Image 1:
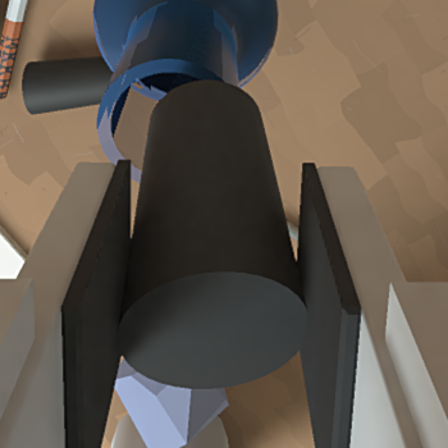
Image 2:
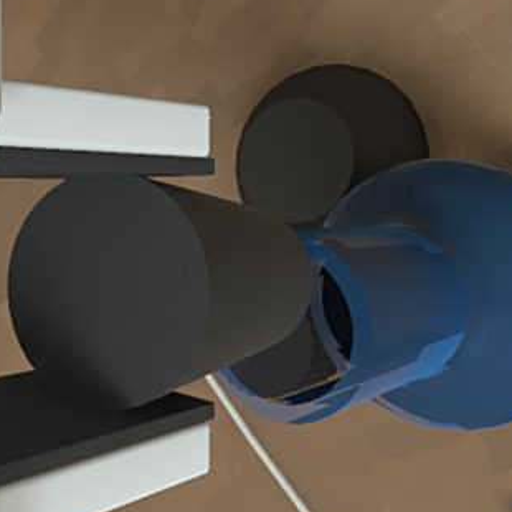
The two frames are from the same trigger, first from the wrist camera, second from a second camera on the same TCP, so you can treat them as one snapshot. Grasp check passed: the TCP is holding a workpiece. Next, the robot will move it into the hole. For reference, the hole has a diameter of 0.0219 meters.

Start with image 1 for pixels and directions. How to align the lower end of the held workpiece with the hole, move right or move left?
left

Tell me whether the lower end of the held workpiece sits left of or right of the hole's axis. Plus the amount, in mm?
right, 6.5 mm

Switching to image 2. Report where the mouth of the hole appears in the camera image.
[278, 325]

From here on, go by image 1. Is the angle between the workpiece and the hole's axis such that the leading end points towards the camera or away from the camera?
towards

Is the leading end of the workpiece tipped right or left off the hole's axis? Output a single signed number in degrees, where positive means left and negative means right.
3.6

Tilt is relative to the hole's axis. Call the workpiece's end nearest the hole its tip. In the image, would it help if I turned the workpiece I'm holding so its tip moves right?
Yes

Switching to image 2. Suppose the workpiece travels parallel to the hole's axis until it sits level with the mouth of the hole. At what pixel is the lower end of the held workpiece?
[259, 275]

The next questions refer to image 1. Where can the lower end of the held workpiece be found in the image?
[206, 126]

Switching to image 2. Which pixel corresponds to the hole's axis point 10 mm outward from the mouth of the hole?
[238, 333]

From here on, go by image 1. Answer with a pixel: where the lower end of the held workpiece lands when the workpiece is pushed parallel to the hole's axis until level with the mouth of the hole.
[206, 112]

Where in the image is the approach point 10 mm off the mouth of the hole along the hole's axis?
[165, 156]

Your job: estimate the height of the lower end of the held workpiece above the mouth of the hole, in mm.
5.1 mm

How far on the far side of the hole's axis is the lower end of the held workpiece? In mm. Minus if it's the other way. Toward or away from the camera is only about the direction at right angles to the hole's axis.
-3.5

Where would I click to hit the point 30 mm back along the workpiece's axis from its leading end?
[212, 284]

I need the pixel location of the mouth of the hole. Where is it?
[170, 126]

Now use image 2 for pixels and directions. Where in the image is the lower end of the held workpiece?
[240, 278]

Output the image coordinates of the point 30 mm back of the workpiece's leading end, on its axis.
[132, 285]
